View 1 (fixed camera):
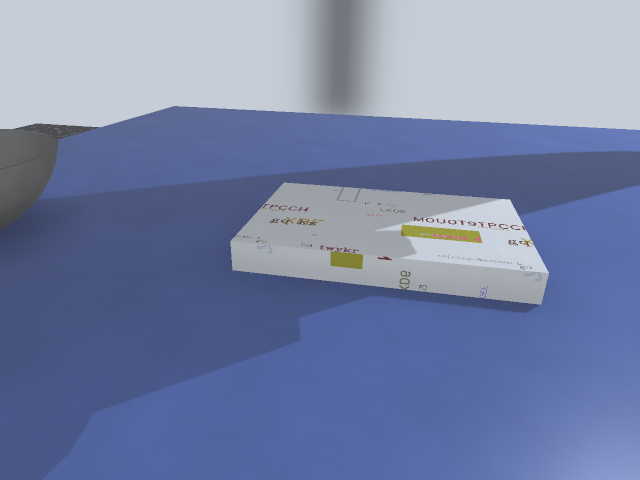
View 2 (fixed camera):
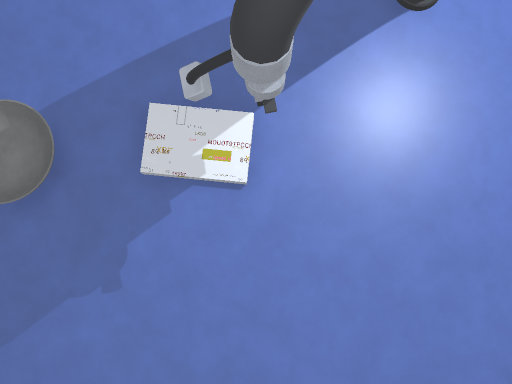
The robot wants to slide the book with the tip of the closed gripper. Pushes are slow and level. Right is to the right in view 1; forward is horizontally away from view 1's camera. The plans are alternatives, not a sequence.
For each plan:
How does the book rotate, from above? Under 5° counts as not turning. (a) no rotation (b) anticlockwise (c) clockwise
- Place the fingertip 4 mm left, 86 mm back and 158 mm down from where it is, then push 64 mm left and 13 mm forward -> c
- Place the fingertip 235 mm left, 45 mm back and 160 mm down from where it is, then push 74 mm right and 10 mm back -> b
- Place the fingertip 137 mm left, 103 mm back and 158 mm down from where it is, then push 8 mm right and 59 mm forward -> c
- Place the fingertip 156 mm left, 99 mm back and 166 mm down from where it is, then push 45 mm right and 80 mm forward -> a
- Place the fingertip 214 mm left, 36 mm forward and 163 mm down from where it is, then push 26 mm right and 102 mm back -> b
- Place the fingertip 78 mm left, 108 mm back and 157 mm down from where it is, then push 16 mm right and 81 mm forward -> b
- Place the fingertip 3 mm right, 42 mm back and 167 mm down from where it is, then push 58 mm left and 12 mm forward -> a
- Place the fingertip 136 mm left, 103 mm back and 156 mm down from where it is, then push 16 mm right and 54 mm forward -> a
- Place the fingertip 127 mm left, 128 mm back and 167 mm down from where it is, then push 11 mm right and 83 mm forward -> a
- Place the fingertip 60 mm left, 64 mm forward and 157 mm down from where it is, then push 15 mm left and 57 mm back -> c
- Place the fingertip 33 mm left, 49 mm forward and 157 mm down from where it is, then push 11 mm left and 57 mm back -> c
